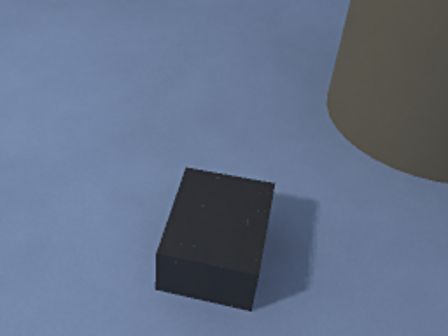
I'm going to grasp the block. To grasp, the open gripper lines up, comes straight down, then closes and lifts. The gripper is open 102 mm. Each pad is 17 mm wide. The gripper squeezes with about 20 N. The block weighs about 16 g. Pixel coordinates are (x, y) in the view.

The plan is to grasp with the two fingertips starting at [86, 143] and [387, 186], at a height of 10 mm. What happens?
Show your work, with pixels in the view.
Way in: clear.
Between the pads: nothing. They close 4 mm to the side of it.
Answer: The fingers miss it, and close on air.
